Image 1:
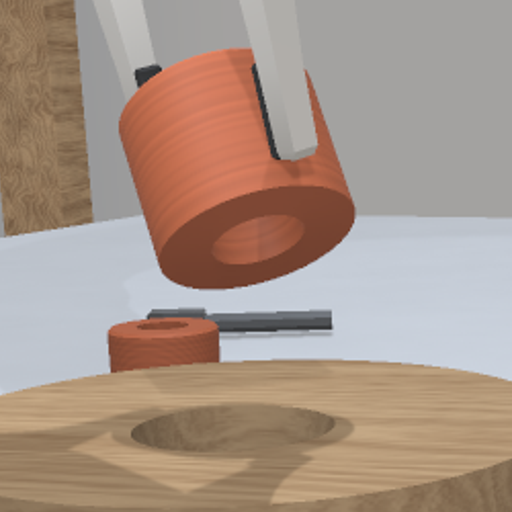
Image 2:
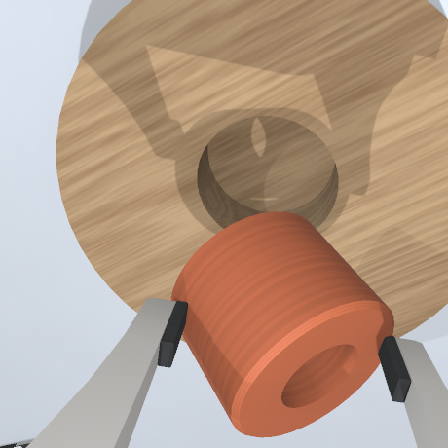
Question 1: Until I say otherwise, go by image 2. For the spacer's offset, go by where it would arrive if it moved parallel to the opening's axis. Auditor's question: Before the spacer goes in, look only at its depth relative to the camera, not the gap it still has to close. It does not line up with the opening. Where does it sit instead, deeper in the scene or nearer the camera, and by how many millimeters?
Deeper in the scene, 6.5 mm

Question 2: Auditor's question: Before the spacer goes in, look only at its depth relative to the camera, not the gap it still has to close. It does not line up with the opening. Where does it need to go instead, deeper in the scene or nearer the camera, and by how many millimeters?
Nearer the camera, 6.5 mm

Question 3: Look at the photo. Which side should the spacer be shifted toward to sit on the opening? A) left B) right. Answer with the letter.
B

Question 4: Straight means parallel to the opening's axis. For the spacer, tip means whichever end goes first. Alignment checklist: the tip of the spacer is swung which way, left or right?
left

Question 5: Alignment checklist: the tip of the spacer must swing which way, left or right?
right

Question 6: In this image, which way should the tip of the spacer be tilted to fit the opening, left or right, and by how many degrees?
Right, 34 degrees

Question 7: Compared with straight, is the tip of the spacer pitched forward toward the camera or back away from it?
The tip is pitched forward toward the camera.
